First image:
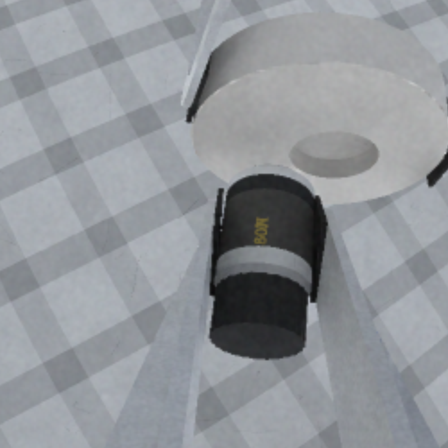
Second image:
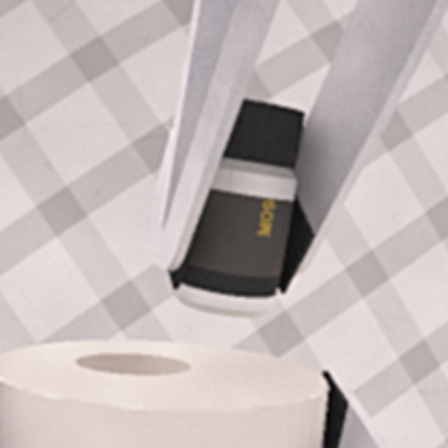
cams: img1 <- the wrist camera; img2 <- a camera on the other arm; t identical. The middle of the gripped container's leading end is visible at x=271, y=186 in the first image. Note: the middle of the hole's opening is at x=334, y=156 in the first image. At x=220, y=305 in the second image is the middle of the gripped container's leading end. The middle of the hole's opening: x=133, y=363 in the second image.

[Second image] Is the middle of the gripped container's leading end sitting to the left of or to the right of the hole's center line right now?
right

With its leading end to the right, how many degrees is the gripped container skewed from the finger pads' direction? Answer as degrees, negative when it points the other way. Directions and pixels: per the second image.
-3

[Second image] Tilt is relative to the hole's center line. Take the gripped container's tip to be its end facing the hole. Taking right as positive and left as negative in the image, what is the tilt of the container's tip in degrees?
-5°

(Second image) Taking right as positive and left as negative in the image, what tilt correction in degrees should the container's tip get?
5°

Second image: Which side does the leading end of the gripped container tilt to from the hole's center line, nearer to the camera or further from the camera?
further

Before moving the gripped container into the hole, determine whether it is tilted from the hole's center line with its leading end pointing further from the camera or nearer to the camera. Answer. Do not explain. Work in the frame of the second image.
further
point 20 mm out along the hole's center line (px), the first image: x=335, y=221
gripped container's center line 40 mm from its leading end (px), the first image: x=258, y=330
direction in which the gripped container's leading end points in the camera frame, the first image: [0.08, -0.79, 0.61]
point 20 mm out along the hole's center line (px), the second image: x=138, y=269
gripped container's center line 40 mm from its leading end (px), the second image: x=251, y=118
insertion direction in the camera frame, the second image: [-0.06, 0.98, 0.16]
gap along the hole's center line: 13.4 mm
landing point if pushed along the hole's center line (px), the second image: x=216, y=367
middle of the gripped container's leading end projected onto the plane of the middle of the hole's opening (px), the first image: x=273, y=143

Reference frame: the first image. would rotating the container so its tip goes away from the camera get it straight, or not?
no

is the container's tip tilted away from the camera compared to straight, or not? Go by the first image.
yes
